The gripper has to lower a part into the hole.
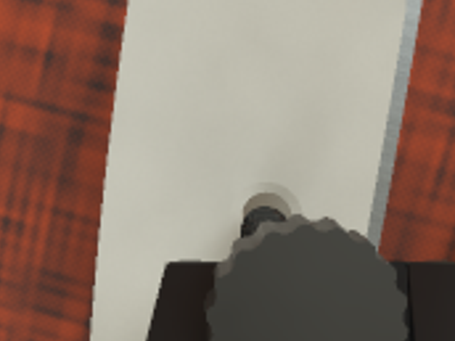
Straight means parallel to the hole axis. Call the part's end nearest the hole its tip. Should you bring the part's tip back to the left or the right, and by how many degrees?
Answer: The right, 8°
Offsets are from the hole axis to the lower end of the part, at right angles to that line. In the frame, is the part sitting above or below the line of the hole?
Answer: Below
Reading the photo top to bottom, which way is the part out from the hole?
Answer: Toward the bottom
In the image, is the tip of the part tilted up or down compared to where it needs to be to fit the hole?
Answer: down
